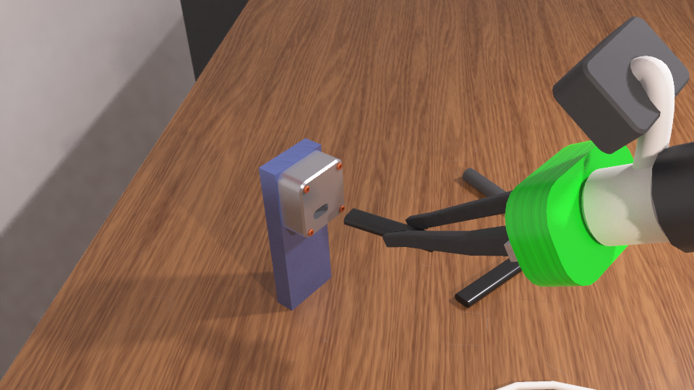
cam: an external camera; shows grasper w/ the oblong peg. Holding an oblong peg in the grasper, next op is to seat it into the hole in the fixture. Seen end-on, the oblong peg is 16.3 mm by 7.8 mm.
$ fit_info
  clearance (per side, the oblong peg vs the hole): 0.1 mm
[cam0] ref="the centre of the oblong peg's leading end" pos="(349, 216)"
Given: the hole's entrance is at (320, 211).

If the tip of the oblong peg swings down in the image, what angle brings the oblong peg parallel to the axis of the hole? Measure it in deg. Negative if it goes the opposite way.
-7
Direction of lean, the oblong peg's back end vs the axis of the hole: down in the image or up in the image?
Up
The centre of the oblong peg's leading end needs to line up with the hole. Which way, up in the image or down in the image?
Down
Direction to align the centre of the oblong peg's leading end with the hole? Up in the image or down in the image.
Down
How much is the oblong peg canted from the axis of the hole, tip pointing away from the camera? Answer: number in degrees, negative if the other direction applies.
-7
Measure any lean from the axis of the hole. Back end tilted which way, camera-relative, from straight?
Away from the camera.
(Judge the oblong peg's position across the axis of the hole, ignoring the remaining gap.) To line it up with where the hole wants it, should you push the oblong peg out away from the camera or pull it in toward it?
Pull in
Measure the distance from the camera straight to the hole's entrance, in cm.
50.2 cm
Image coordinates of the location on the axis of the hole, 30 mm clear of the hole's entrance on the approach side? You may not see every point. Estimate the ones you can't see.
(353, 226)
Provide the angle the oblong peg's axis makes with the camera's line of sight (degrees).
65°
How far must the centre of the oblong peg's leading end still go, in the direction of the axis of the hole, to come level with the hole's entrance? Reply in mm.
20 mm
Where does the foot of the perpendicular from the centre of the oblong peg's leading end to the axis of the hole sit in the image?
(342, 221)
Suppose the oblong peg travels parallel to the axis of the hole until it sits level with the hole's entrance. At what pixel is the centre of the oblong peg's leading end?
(327, 206)
